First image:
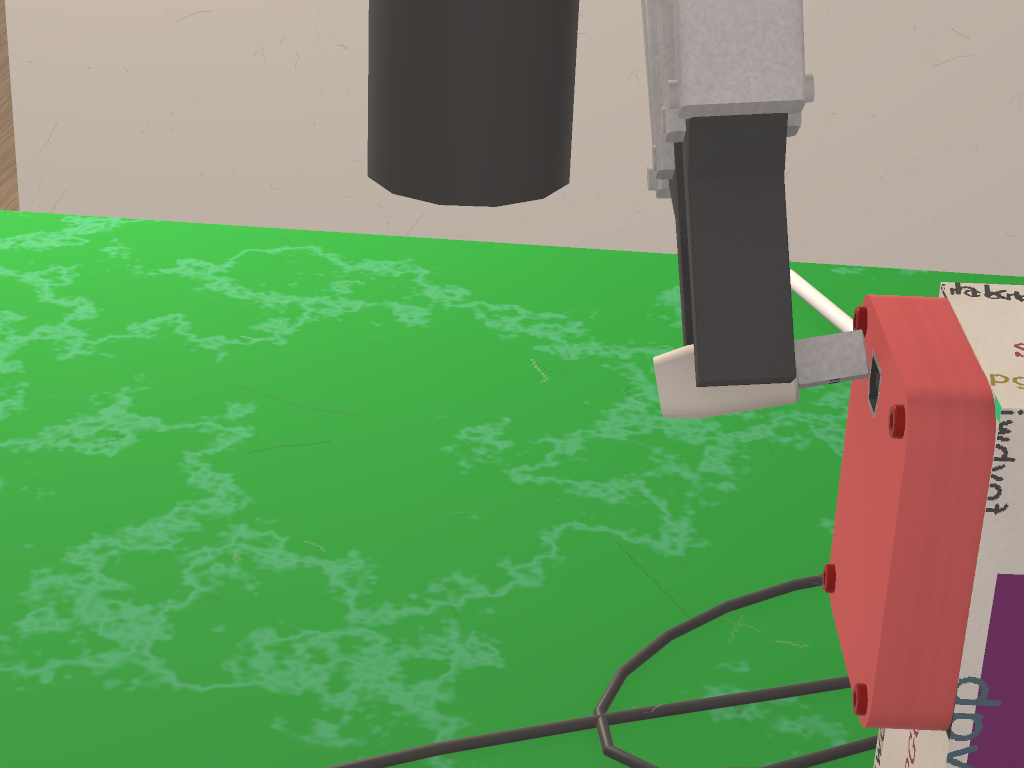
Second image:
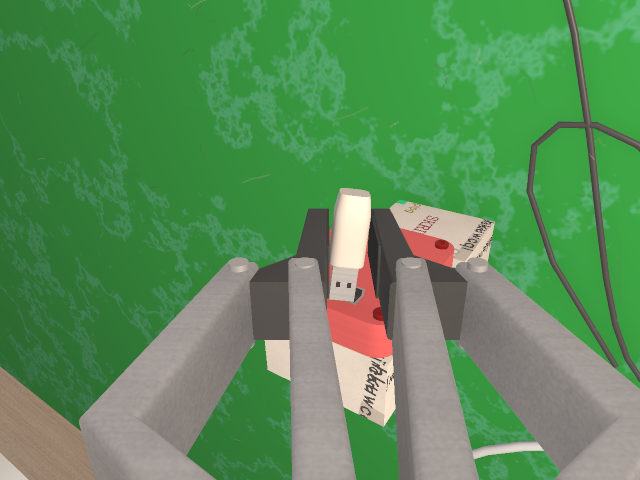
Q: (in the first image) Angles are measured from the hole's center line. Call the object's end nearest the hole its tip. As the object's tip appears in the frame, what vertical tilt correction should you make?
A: Tip tilted down
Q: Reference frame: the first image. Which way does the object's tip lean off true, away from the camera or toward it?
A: Toward
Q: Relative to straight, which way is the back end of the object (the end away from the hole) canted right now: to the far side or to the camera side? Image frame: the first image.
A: Far side
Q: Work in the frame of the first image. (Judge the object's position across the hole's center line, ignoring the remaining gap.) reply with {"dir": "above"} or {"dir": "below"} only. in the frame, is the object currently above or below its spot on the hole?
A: {"dir": "above"}
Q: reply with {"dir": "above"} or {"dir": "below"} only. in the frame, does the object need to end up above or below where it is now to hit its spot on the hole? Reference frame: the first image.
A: {"dir": "below"}
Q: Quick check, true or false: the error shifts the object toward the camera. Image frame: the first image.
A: True
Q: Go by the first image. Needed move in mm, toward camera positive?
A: -2.2 mm
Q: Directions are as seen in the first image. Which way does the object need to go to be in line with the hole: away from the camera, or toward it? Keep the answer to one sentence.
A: It needs to go away from the camera.
